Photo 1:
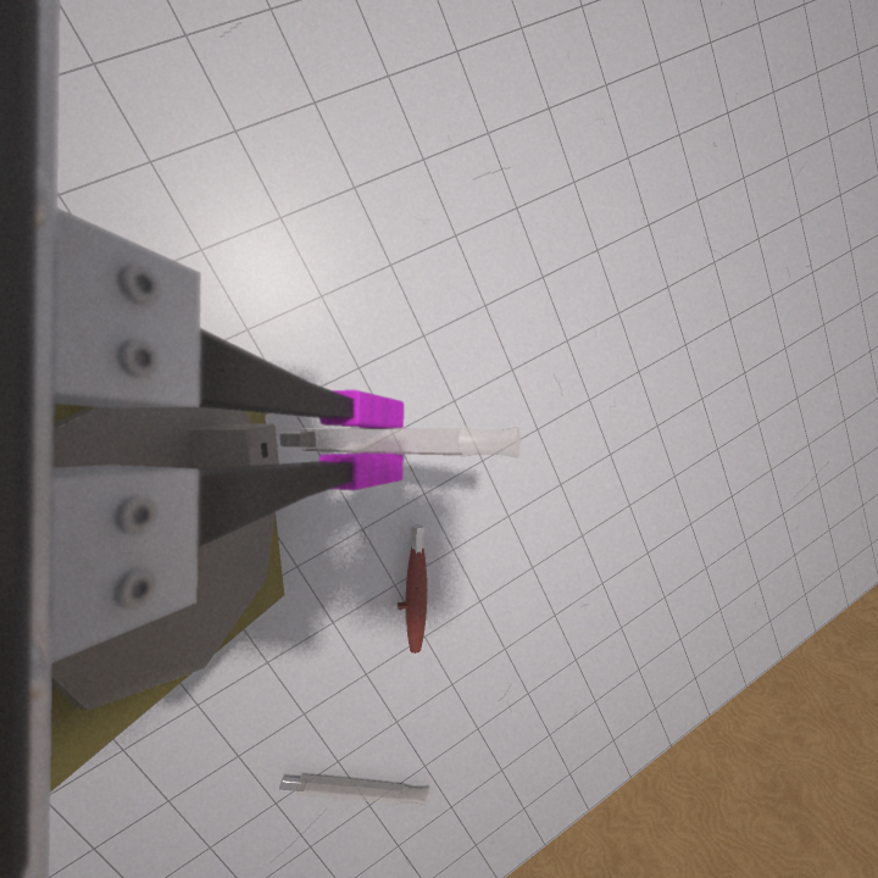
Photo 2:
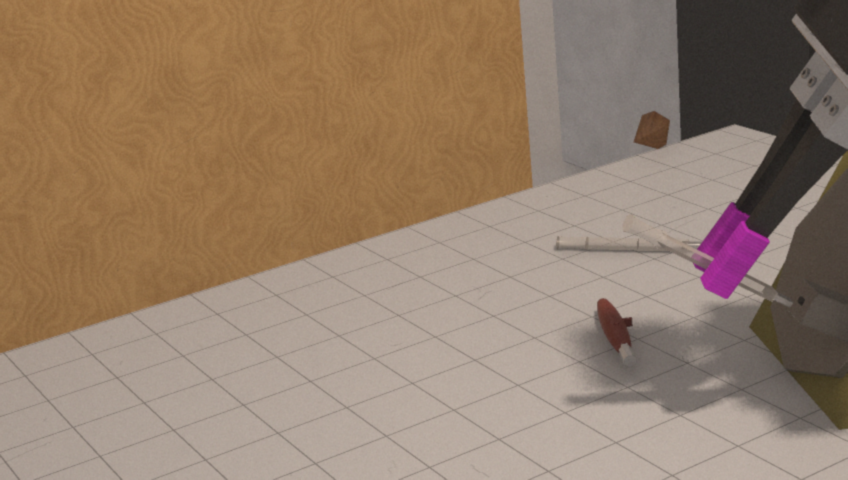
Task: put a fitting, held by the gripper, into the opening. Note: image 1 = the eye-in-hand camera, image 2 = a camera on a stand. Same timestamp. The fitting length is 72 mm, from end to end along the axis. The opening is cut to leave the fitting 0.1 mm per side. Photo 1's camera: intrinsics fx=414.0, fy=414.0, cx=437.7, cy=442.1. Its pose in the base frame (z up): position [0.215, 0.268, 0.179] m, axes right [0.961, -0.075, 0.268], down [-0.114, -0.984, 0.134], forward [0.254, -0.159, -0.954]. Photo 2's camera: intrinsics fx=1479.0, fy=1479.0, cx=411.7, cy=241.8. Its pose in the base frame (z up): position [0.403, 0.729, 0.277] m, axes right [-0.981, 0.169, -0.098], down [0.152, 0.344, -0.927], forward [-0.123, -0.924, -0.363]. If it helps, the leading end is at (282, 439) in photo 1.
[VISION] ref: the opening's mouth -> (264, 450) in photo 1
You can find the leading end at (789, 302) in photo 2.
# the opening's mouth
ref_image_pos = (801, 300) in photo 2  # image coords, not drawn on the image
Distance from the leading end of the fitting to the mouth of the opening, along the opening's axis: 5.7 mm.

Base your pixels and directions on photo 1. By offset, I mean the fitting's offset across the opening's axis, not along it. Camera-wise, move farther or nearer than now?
Nearer
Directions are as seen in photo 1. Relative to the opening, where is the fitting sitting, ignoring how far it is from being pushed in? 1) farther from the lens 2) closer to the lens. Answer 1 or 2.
1
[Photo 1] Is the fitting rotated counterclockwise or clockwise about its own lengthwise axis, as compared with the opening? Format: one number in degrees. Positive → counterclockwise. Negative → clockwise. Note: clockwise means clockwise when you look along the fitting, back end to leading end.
-1.2
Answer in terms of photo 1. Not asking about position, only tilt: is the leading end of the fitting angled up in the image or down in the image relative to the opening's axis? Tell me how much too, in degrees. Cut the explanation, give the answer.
1.2 degrees up
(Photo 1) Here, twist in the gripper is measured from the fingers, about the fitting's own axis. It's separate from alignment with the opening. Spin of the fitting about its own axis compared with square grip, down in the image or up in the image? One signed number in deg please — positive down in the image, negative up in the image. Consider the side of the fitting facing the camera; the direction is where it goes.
8.0
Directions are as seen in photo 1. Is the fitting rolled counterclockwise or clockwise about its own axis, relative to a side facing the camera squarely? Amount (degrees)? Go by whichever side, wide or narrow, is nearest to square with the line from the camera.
Can't tell exactly from this view: probably between 4.0 degrees clockwise and 26.0 degrees counterclockwise. A closer look or another angle would help.
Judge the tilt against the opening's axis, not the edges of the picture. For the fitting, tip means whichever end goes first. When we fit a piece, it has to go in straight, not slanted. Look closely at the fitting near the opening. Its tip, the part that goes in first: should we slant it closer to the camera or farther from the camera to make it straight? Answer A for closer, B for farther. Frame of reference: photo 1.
A
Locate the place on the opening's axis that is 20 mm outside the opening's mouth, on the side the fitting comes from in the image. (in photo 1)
(322, 450)
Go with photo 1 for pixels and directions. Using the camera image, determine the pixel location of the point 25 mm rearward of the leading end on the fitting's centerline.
(354, 440)
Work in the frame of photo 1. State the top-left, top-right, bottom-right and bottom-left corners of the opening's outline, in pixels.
(260, 443), (266, 441), (268, 457), (262, 459)
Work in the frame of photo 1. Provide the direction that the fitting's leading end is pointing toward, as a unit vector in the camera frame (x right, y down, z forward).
[-0.95, -0.02, 0.32]
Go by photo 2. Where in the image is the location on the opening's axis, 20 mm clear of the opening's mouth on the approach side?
(756, 282)
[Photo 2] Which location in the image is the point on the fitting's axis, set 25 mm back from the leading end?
(734, 275)
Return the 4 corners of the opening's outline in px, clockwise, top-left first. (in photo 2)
(800, 294), (805, 299), (801, 306), (796, 301)
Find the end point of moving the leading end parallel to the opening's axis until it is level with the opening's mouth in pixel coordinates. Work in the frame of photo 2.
(802, 307)
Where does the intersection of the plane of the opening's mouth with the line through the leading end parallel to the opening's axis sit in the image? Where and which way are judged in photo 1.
(267, 439)
